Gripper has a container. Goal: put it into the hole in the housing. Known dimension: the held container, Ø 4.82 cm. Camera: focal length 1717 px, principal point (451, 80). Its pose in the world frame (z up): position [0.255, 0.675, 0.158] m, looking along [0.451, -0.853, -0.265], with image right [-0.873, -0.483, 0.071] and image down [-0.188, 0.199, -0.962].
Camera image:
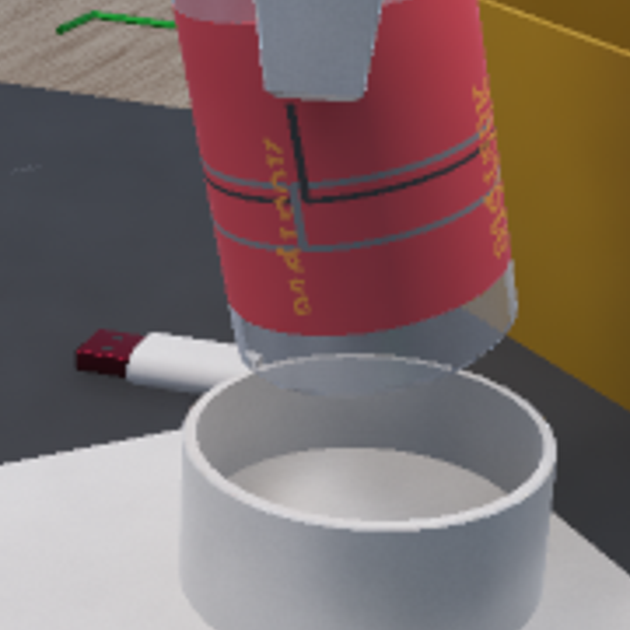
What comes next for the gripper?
Swing the container's top 12° right and 2° to the far side, pivoting on its lower end. Shift the container 16.0 mm to the near side. Then push it straight in.
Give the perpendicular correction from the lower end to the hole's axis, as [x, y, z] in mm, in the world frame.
[-7.7, 14.0, 0.0]
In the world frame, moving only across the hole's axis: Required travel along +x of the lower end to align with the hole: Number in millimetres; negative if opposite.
-7.7
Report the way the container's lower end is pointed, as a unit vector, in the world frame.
[-0.15, -0.14, -0.98]
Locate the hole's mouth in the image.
(370, 431)
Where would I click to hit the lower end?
(379, 332)
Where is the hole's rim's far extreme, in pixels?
(375, 358)
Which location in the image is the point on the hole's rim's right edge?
(543, 441)
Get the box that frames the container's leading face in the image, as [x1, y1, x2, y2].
[251, 277, 506, 396]
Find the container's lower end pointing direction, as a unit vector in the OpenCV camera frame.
[0.13, 0.94, 0.31]
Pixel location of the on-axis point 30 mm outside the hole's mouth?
(381, 260)
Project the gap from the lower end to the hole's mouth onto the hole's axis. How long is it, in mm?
10.6 mm
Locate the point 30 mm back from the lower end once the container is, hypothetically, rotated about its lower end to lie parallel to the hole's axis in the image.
(390, 166)
